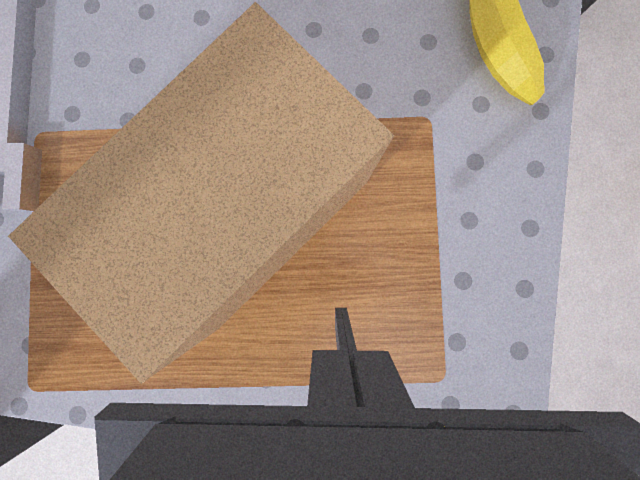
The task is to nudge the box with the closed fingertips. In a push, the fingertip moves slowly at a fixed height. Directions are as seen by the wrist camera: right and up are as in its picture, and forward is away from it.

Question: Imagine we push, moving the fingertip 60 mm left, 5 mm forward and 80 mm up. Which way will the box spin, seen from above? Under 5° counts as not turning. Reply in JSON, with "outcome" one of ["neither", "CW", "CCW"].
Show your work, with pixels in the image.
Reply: The push goes from (340, 316) to (246, 189).
In the image, it goes mostly up.
The center of mass is at (232, 203). Projected to the push's height, it's at (225, 199).
The push's line passes right of the center of mass.
Pushing up, right of the center of mass, turns it counterclockwise.
Answer: {"outcome": "CCW"}

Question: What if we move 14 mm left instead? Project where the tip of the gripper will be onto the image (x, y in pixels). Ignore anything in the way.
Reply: (318, 316)

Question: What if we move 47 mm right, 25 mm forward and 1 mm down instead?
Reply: (402, 307)

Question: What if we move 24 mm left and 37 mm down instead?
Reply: (301, 375)

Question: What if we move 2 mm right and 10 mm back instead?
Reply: (345, 321)

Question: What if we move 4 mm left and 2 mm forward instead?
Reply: (333, 315)

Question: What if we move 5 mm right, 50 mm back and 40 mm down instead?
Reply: (362, 444)

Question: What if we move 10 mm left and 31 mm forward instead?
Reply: (323, 304)
